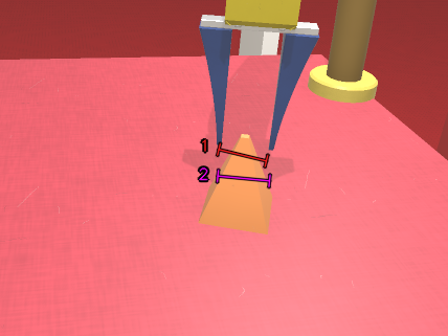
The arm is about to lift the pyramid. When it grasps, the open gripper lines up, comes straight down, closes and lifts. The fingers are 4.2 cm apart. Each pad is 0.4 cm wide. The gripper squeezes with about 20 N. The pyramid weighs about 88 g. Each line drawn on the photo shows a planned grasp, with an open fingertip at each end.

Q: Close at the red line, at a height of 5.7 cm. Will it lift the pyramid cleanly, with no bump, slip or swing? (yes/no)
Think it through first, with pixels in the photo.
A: Open fingertips: [218, 149] and [266, 160]
Way in: clear.
The fingers overlap it by 1.7 cm from their tips.
Width at the pads: 1.8 cm
Once gripped, the pads press on it about 20° from head-on.
Weight: about 88 g
Center of mass: [239, 189], 0.3 cm horizontally from the middle of where it's gripped
The pads can hold that.
Answer: yes
